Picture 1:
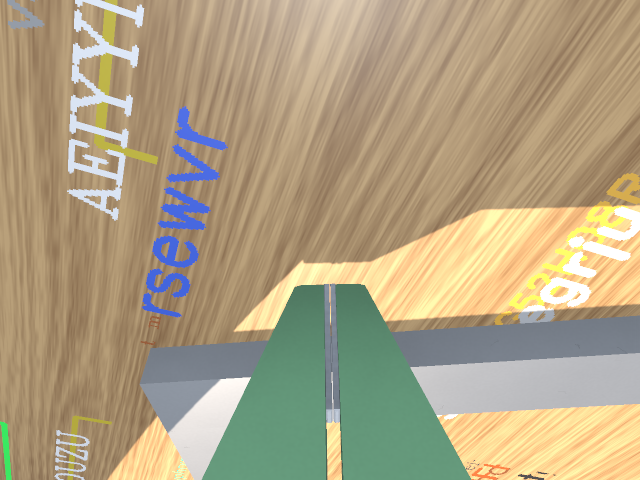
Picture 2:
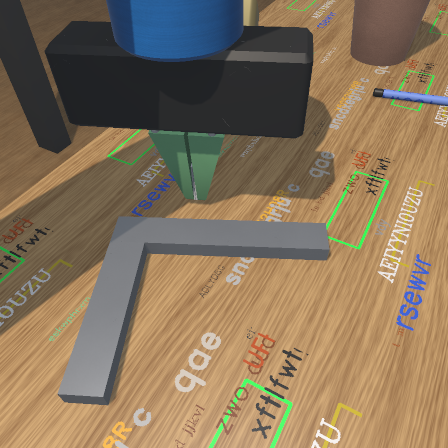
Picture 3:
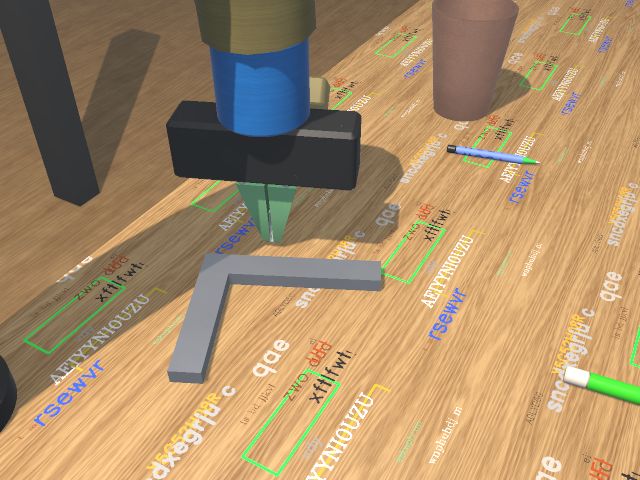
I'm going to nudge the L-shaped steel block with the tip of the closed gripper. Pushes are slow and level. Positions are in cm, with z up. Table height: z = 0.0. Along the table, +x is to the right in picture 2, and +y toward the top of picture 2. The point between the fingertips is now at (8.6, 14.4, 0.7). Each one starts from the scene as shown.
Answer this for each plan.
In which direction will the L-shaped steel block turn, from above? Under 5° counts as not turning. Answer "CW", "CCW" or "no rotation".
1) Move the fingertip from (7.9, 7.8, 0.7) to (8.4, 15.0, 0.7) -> no rotation
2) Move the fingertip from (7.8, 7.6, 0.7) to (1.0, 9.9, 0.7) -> CW
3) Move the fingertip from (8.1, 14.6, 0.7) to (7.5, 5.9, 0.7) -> no rotation
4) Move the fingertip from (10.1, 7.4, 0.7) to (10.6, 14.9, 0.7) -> CCW
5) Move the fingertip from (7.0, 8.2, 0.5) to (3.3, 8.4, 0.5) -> no rotation
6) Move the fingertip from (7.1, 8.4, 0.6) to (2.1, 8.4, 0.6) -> no rotation
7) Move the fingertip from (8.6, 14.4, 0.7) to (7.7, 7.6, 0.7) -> no rotation
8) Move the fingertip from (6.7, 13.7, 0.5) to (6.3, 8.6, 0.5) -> CCW
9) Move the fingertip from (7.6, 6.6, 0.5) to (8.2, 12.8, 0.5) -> no rotation
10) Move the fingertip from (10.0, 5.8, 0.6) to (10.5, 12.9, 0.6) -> CCW
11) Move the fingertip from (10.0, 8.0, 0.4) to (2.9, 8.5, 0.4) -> no rotation
